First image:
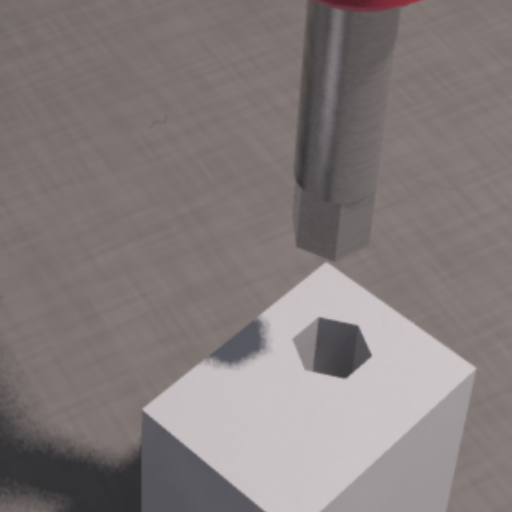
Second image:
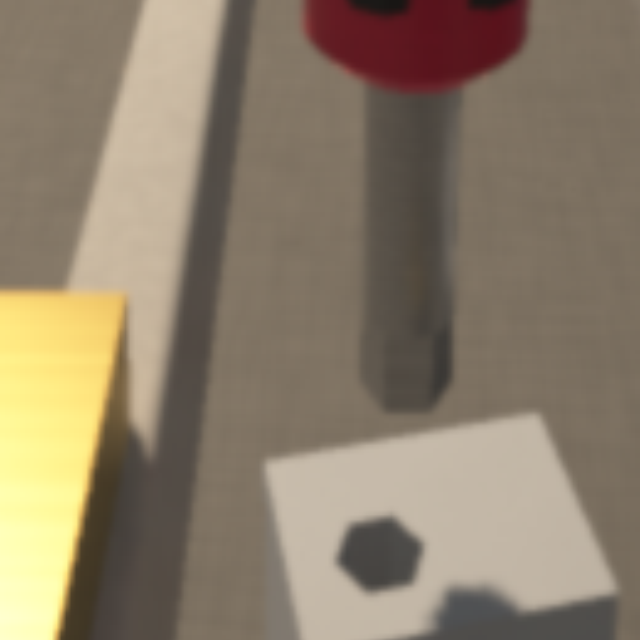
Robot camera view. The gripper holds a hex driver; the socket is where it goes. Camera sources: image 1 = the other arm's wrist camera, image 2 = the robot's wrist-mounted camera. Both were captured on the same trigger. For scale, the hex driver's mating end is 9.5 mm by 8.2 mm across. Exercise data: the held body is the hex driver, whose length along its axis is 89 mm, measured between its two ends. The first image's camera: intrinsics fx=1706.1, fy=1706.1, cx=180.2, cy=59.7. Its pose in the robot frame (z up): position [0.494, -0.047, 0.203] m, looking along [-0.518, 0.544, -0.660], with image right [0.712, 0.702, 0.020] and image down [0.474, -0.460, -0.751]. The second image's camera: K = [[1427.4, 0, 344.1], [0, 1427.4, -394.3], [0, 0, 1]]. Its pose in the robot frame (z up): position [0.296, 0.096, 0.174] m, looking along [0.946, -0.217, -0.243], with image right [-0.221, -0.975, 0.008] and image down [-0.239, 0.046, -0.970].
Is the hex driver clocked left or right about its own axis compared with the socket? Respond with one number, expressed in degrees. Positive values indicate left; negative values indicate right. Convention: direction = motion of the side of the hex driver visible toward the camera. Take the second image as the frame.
13
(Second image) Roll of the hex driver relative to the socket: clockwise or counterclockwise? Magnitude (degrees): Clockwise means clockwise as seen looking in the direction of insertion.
13 degrees clockwise
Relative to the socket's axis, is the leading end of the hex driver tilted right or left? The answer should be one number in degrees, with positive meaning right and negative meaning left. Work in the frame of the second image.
0
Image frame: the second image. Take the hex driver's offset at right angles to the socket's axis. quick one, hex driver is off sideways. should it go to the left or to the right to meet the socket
to the left
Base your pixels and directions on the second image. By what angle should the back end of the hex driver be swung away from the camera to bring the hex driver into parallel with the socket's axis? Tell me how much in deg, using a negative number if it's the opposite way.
0
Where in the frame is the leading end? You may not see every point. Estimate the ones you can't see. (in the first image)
[329, 234]
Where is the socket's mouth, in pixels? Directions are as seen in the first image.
[332, 347]
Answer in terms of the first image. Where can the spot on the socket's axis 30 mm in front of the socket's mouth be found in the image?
[353, 175]
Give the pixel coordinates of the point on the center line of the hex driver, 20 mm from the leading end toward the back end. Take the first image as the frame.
[343, 105]
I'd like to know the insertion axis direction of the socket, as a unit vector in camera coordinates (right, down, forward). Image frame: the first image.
[-0.02, 0.75, 0.66]
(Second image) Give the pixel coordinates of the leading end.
[405, 386]
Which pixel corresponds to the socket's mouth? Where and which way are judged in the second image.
[380, 553]
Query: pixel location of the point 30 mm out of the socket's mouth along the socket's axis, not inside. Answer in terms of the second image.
[384, 316]
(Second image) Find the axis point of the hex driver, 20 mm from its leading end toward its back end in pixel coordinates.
[409, 219]
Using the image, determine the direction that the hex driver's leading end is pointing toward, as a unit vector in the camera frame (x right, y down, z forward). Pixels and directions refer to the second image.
[-0.01, 0.97, 0.25]
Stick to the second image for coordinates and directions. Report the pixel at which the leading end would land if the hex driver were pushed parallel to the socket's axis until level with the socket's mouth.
[401, 554]
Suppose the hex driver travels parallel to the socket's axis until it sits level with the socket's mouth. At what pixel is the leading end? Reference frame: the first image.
[316, 354]
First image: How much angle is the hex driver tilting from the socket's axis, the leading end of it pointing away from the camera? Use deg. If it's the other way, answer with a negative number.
0
